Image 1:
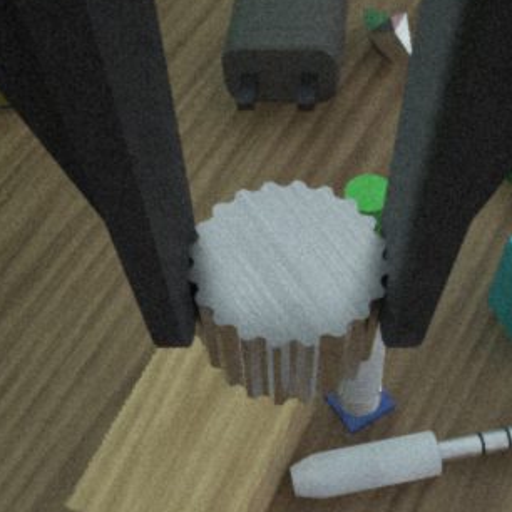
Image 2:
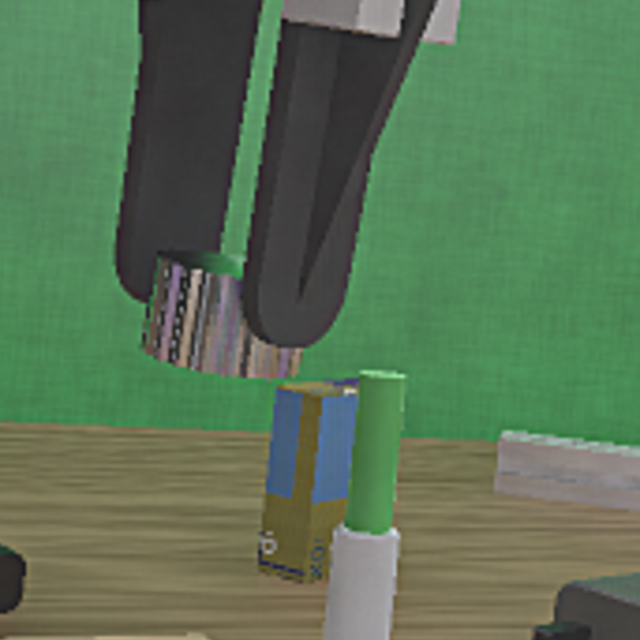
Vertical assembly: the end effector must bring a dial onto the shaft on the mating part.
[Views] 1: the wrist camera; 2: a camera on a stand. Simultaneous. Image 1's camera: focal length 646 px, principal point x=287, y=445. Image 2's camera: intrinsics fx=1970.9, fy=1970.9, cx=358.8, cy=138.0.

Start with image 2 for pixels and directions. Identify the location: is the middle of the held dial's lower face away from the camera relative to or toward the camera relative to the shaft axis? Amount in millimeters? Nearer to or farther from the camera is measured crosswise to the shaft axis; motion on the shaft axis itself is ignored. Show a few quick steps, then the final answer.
Image 2: leading end at x=220, y=359, shaft at x=383, y=374
Image 1: leading end at x=288, y=326, shaft at x=368, y=192
Let g be the gap along the axis, d the offset away from image 2's camera, and s the offset to the right in image 2
s ≈ -30.1 mm
In image 2 it looks -0.4 mm out along the axis: 0.99 g + 0.13 d + 0.01 s = -0.4
In image 1 it looks -12.2 mm across the axis (right is positive): -0.72 d + 0.69 s = -12.2
Solving: g = 1.5 mm, d = -11.9 mm
=> toward, 11.9 mm
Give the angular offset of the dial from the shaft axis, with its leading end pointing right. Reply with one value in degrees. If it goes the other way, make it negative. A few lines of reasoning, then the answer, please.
Leading end at x=220, y=359
10 mm back along its center line: x=228, y=305
If it were straight, that would be at x=225, y=304
The difference has a component of 3.3 px right
At about 5.56 px/mm, that's 3.3 / 5.56 = 0.6 mm
Its top leans asin(0.6 / 10) = 3° that way, so its leading end points left
=> -3
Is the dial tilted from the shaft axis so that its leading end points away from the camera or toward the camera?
away
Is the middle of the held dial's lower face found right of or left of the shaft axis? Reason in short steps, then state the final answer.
Leading end at x=220, y=359, shaft at x=383, y=374
Gap along the axis ≈ 1.3 mm
Pushed straight on, it lands at x=219, y=366
Its miss has a component of 164.2 px left
Scale that way ≈ 5.45 px/mm
Offset = 164.2 / 5.45 = 30.1 mm
=> left
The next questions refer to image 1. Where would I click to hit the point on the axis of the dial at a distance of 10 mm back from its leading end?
x=288, y=290
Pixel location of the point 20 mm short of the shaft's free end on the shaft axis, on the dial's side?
x=372, y=96
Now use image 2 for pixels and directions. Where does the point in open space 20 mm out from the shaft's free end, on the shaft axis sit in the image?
x=394, y=267
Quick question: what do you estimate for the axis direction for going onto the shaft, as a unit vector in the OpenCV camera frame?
[-0.10, 0.99, 0.01]
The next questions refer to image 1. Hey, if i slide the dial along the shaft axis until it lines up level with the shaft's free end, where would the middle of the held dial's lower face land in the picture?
x=288, y=331
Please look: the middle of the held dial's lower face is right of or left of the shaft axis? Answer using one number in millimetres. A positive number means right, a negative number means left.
-14.6
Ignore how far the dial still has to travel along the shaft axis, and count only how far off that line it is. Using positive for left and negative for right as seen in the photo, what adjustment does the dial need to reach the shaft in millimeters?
-14.6 mm
